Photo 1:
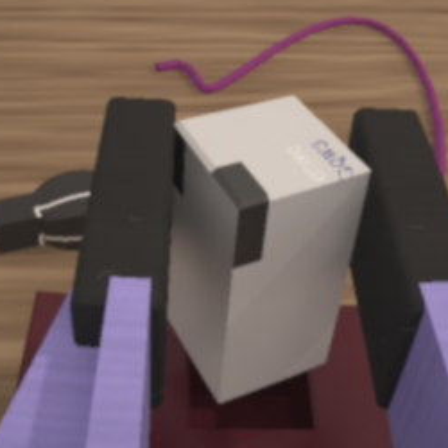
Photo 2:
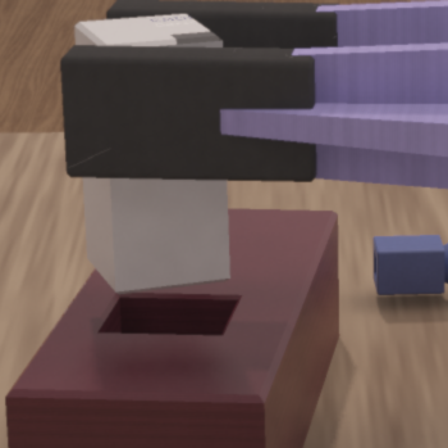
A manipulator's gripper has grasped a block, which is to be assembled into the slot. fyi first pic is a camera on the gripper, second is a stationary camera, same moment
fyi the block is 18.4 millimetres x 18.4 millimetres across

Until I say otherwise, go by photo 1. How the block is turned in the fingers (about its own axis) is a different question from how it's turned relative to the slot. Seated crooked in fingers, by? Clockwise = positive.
-25.5°
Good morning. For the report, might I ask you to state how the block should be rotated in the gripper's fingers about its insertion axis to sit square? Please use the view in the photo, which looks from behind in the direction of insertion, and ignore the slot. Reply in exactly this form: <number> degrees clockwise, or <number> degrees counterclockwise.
25.5 degrees clockwise
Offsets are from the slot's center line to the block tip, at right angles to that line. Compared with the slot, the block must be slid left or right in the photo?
Right
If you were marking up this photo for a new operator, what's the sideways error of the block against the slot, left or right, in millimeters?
Left, 1.7 mm
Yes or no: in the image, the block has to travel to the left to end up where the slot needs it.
No
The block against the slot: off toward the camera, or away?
away
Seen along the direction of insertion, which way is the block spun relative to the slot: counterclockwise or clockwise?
It's spun counterclockwise.
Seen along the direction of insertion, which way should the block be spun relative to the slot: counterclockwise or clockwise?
It should be spun clockwise.
